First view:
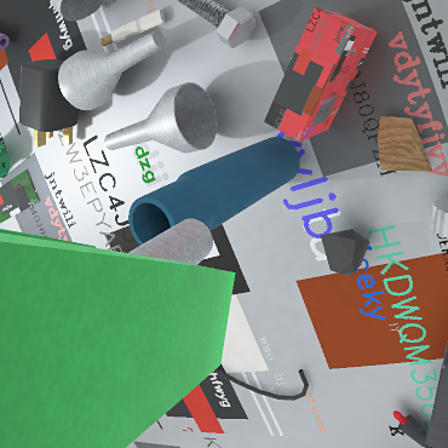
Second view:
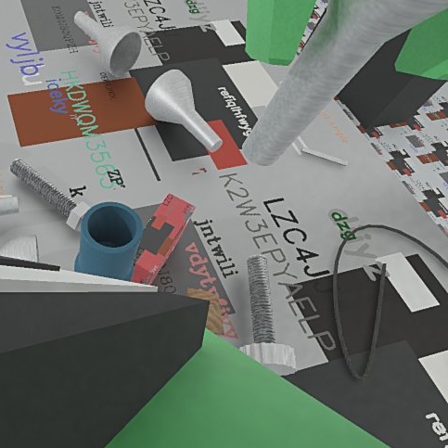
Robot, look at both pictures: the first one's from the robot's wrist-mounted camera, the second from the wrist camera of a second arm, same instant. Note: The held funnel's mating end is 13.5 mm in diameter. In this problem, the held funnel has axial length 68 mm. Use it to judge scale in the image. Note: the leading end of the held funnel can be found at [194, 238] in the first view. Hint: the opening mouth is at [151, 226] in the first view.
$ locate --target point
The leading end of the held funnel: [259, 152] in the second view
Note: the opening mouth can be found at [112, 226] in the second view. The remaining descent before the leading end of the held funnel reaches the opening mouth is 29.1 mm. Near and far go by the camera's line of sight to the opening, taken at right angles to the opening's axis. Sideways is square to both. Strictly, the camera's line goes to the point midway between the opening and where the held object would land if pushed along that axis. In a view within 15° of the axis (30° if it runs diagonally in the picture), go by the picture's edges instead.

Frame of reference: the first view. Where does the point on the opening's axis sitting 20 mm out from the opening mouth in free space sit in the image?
[113, 247]
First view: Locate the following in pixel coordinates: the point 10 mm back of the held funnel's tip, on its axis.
[173, 253]
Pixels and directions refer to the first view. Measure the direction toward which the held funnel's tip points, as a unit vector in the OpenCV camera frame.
[0.36, -0.43, 0.83]
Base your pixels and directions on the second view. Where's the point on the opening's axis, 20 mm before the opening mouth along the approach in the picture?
[119, 189]
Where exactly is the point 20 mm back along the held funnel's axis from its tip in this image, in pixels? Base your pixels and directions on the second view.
[305, 92]
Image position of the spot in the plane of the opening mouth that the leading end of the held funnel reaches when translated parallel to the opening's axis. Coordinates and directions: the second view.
[221, 211]
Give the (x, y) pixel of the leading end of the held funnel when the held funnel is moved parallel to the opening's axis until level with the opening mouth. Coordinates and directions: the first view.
[248, 204]
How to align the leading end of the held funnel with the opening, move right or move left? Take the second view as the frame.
Left
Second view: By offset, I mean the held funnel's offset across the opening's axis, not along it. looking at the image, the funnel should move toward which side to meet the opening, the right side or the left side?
the left side
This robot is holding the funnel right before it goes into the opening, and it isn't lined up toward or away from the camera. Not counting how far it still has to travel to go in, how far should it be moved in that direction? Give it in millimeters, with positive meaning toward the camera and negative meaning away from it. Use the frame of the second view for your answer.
+24.2 mm
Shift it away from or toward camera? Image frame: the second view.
Toward
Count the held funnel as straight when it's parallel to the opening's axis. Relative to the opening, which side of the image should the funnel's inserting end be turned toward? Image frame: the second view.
Right
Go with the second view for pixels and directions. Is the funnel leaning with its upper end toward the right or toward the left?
Its upper end is leaning toward the right.
